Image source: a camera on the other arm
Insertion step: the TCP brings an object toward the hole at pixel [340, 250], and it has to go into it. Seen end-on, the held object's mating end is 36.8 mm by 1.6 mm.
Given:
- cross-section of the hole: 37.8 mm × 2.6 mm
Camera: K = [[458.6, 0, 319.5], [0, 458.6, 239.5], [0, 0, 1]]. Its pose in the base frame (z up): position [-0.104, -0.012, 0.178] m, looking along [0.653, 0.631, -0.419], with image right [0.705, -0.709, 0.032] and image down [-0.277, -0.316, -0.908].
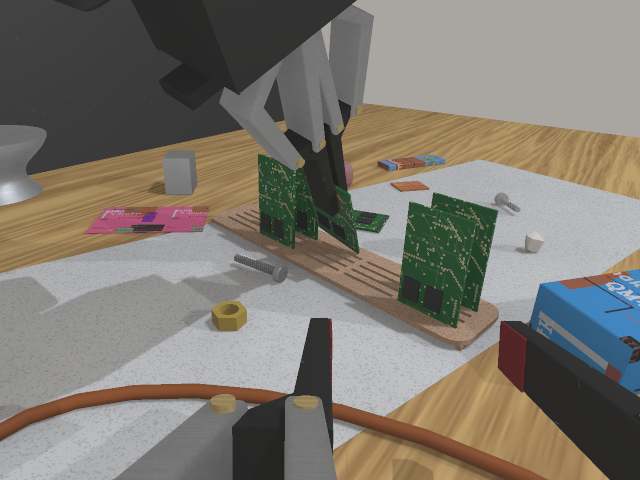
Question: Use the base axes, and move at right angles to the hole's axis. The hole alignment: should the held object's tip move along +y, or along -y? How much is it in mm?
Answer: -y, 5.4 mm
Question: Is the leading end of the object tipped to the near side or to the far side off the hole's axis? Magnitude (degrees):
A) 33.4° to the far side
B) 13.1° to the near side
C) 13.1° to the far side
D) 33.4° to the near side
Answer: A
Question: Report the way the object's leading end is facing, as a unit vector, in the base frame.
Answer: [0.51, 0.25, -0.83]
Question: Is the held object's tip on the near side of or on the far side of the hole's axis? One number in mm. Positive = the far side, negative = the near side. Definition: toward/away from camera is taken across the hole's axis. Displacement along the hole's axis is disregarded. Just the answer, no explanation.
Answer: +6.3
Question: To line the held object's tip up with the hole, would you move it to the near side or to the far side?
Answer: near side
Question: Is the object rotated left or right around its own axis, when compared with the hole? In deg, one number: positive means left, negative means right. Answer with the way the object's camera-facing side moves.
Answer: 0.0
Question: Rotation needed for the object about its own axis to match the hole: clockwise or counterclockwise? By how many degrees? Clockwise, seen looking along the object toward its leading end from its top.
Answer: 0.0°
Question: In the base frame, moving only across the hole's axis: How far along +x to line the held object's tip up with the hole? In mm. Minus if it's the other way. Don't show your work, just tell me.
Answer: -3.6
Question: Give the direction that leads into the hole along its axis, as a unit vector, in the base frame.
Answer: [0.00, 0.00, -1.00]
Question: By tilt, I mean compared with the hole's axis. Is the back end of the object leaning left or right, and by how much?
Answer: Left, 8.3°
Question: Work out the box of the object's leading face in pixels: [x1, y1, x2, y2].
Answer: [319, 225, 359, 254]
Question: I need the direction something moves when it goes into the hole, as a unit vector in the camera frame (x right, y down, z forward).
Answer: [-0.03, 0.91, 0.42]
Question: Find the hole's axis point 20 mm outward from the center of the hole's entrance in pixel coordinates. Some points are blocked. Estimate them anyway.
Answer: (342, 223)
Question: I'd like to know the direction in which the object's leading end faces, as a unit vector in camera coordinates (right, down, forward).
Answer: [0.15, 0.53, 0.83]
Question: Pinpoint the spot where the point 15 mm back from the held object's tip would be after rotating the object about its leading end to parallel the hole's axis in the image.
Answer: (340, 219)
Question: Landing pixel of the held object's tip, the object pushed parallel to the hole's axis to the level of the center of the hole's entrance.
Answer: (338, 246)
